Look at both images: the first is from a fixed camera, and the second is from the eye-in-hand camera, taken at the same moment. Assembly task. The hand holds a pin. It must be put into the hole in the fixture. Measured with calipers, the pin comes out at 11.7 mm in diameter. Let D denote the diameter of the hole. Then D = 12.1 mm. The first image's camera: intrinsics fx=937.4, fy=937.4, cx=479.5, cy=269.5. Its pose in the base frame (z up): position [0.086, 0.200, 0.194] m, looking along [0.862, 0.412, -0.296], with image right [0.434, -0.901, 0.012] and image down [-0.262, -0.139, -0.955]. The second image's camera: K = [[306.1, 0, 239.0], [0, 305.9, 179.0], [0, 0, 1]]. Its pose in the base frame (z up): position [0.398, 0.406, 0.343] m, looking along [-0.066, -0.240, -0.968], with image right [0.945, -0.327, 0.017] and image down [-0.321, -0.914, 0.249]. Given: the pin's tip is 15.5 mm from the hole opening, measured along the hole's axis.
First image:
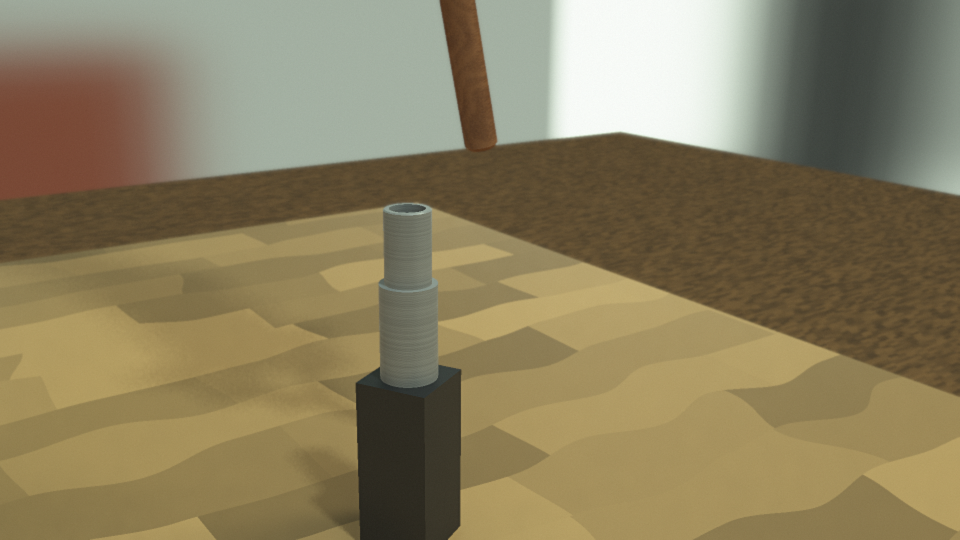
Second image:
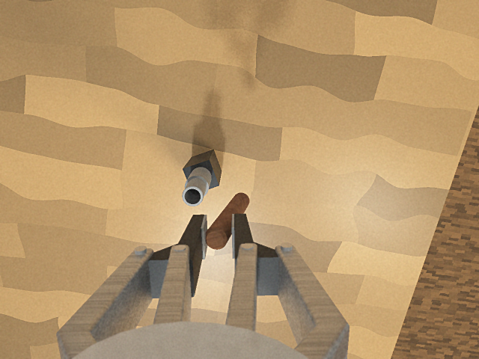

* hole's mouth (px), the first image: (407,208)
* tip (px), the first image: (481,147)
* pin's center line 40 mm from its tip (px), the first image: (462,33)
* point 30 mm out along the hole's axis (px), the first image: (406,116)
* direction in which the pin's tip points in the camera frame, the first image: [0.16, 0.90, 0.41]
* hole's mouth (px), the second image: (192,196)
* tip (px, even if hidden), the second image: (241,200)
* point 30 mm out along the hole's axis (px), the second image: (186,210)
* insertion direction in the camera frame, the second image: [-0.02, -0.25, 0.97]
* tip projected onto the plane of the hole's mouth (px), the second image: (241,193)
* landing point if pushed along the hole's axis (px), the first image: (481,191)
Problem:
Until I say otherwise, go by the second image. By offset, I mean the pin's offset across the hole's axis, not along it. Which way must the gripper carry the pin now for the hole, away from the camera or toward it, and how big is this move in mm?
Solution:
Away from the camera, 9.1 mm.
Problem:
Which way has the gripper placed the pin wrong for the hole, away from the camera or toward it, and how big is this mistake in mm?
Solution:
Toward the camera, 9.1 mm.
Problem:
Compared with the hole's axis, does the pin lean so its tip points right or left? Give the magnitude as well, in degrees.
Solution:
right, 12 degrees
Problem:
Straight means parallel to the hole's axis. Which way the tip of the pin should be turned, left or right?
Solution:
It should be turned to the left.
